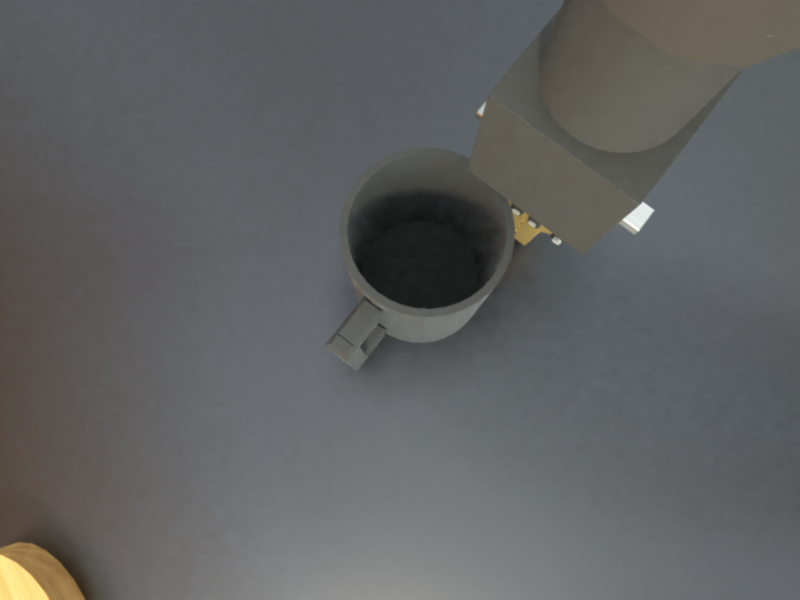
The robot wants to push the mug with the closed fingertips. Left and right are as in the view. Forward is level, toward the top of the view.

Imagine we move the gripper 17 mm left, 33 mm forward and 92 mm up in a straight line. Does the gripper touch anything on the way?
No
